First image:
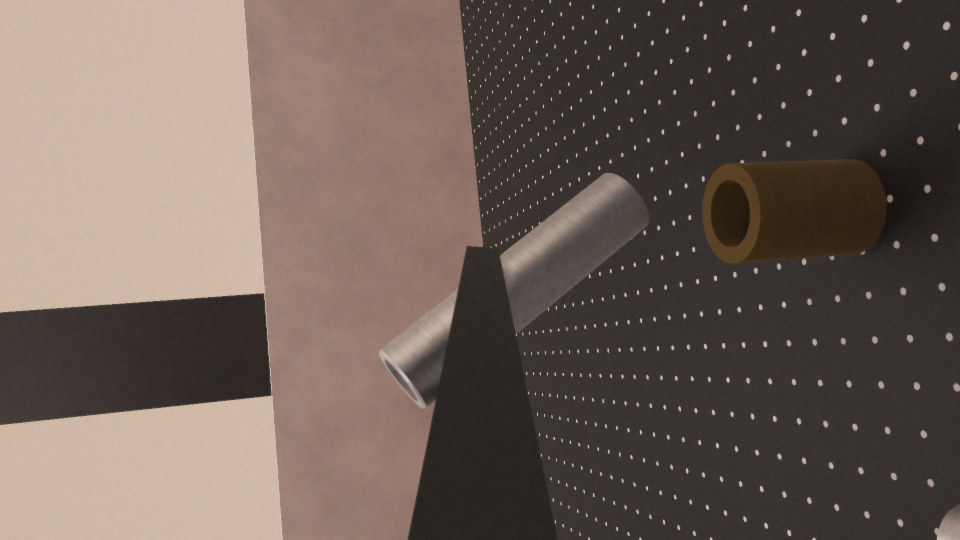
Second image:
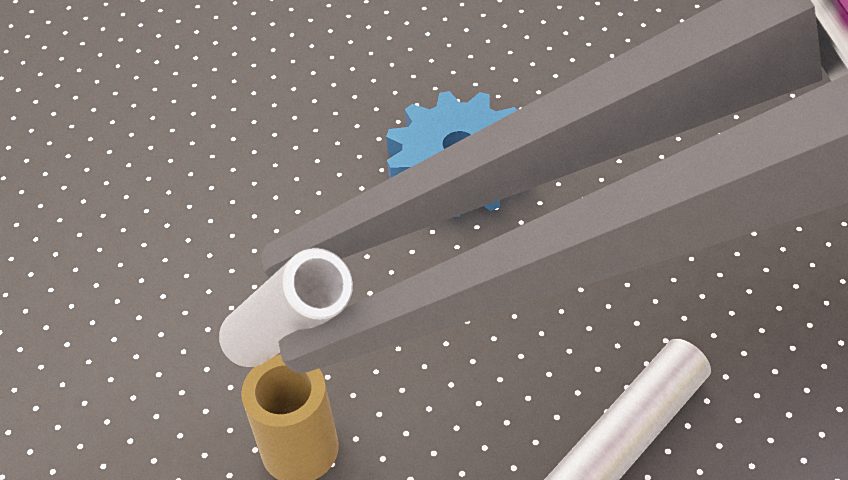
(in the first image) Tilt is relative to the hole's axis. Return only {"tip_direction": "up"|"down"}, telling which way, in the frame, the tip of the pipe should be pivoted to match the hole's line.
{"tip_direction": "down"}
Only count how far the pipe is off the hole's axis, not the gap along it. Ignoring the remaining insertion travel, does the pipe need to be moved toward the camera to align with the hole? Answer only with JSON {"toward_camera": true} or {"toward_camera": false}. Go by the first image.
{"toward_camera": true}
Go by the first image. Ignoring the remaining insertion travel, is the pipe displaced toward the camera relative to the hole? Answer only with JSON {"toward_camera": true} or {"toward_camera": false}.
{"toward_camera": false}
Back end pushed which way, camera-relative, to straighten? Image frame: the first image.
Away from the camera.
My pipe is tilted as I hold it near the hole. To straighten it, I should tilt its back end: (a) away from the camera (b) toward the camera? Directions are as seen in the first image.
a
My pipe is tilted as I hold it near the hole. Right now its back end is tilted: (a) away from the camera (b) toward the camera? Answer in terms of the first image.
b
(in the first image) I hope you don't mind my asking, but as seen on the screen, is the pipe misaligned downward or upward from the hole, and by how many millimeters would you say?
Upward, 3.8 mm
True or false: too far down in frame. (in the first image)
False
